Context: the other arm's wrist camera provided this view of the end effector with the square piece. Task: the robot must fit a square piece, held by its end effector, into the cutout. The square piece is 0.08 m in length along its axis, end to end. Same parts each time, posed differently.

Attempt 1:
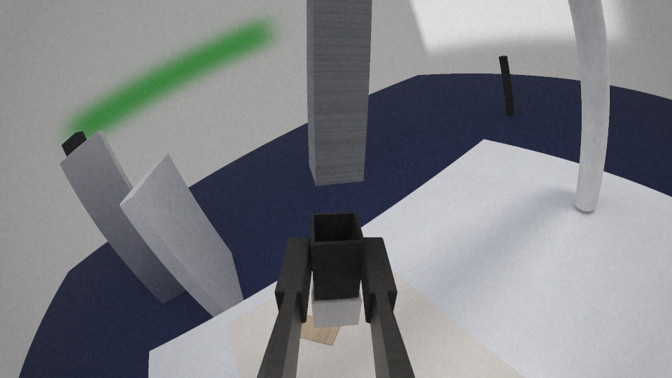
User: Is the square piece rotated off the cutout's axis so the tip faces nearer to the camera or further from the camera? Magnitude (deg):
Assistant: 0°

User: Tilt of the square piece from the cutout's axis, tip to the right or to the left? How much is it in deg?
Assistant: 0°

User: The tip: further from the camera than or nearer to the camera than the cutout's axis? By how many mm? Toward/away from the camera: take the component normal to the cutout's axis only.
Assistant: Further, 4.4 mm

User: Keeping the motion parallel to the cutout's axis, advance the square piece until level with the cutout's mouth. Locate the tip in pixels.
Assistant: (334, 220)

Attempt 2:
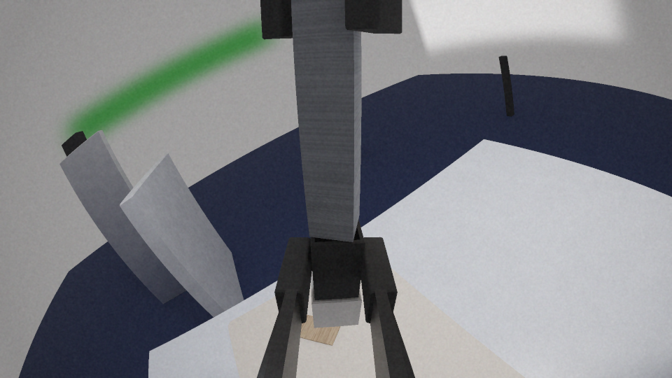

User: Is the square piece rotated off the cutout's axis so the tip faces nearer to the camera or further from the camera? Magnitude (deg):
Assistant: 0°

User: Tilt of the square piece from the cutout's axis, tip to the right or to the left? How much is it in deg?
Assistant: Right, 2°

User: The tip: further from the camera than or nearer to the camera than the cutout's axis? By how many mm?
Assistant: 0.0 mm

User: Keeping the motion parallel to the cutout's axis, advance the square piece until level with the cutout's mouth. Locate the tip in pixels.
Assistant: (335, 226)

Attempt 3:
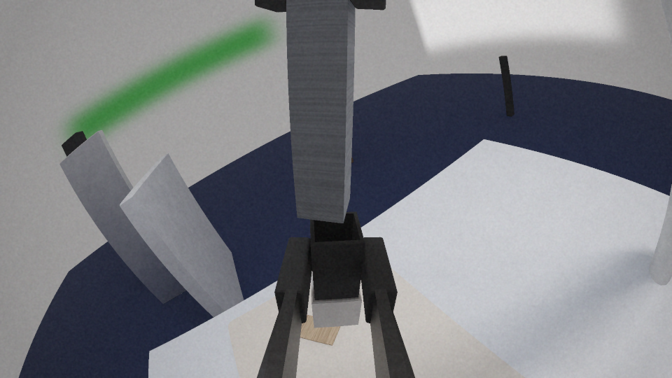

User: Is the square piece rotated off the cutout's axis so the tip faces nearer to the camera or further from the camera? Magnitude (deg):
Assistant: 0°

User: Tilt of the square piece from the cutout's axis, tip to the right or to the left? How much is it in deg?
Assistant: 0°

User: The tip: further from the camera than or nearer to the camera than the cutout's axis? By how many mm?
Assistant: Nearer, 0.1 mm

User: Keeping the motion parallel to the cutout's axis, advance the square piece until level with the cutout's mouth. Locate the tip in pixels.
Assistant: (325, 226)

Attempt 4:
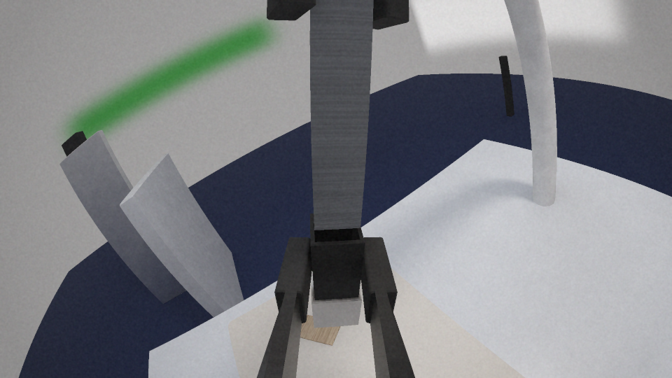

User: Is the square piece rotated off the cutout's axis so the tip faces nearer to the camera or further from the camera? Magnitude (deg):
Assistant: 0°

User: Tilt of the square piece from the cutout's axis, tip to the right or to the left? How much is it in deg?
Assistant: 0°

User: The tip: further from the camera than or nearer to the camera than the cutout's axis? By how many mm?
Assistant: 0.0 mm

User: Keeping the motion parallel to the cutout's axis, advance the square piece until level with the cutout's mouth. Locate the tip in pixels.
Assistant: (335, 226)

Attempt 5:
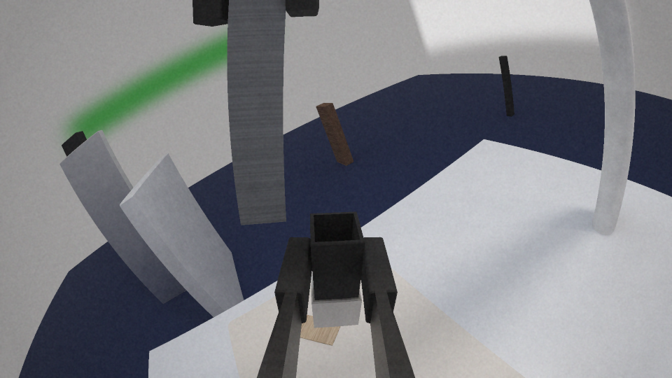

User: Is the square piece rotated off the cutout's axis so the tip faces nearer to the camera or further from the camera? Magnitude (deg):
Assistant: Nearer, 4°

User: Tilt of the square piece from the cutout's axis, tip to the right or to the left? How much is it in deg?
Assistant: Left, 3°

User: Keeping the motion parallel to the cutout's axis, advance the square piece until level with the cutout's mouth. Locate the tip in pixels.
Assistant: (265, 227)

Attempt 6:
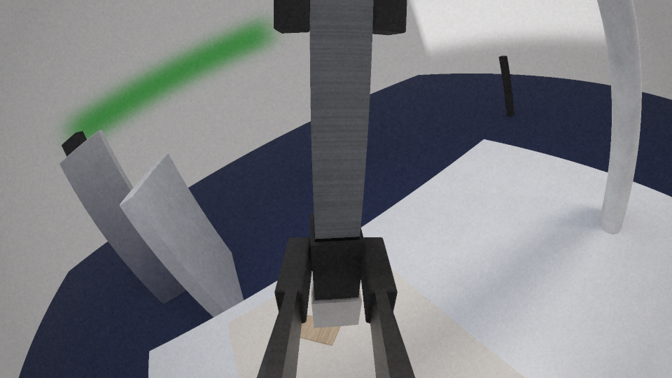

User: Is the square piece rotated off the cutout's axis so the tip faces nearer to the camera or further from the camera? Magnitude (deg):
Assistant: 0°

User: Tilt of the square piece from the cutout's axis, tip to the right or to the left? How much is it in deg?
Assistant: 0°

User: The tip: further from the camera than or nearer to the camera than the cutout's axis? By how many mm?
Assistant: 0.0 mm

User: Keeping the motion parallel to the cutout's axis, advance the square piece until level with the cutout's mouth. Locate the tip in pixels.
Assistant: (335, 226)

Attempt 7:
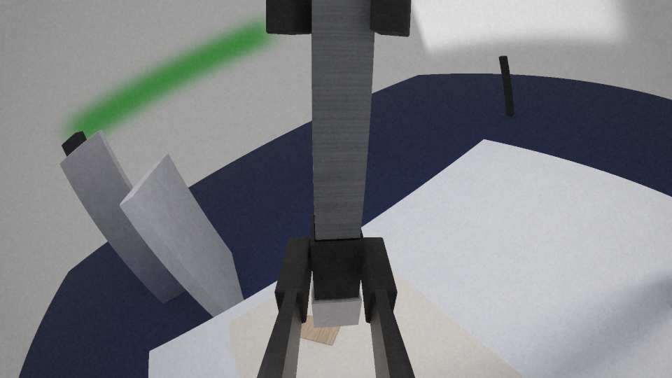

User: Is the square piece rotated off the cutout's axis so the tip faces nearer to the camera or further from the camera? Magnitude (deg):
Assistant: 0°

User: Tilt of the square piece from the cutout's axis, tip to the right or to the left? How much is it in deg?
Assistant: 0°

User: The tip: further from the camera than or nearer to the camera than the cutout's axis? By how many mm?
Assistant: Nearer, 0.1 mm

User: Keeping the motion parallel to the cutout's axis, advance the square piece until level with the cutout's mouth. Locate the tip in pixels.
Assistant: (335, 226)

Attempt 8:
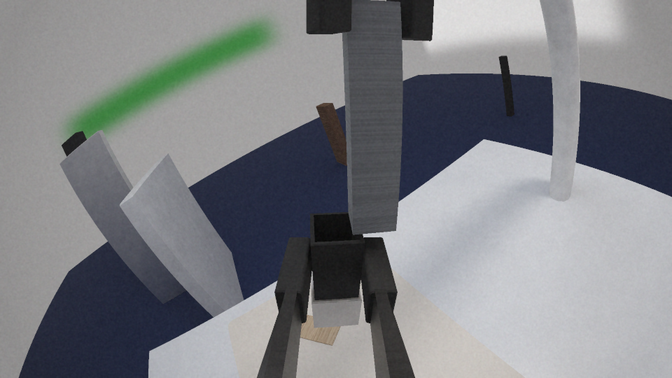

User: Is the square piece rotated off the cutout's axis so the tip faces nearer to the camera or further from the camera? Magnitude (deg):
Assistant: Nearer, 5°

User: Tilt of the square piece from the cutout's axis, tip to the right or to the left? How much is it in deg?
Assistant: Right, 4°

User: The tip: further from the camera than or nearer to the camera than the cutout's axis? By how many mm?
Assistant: Further, 3.1 mm

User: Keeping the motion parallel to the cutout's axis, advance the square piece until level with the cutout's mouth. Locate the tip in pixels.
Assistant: (370, 224)
